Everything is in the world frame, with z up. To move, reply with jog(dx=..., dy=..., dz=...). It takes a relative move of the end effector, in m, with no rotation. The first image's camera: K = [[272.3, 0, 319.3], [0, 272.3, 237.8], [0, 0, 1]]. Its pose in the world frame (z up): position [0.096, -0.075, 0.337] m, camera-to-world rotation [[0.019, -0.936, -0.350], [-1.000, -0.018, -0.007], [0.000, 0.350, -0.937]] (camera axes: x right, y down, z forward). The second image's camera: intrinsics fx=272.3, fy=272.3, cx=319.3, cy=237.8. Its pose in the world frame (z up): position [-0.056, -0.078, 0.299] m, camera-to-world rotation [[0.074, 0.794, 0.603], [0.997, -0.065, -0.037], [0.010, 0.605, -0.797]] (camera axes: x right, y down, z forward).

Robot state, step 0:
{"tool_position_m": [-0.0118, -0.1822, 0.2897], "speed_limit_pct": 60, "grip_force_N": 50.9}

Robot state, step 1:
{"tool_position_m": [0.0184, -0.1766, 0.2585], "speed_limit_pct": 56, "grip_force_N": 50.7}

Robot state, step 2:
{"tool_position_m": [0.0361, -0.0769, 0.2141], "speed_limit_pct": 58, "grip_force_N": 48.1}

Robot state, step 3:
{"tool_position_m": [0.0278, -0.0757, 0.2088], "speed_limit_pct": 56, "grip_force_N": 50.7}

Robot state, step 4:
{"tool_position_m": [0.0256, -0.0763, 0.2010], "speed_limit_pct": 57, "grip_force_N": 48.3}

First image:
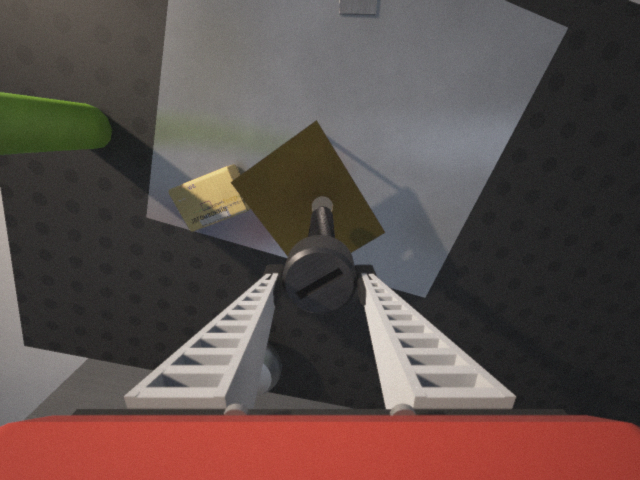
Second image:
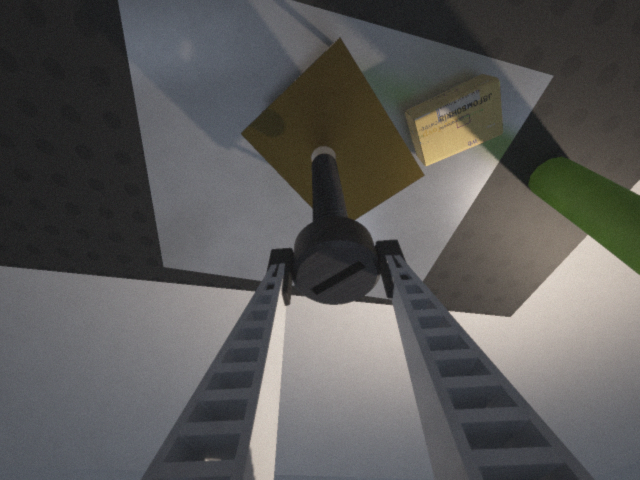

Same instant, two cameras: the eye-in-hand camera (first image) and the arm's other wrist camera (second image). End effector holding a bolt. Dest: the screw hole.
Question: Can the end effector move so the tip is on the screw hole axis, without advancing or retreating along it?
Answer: jog(dx=0.0032, dy=-0.0002, dz=0.0000)

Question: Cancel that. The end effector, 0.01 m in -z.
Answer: jog(dx=0.0000, dy=0.0000, dz=-0.0100)

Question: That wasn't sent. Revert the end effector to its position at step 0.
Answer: jog(dx=-0.0374, dy=-0.1059, dz=0.0887)

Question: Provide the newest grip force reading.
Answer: 48.3 N
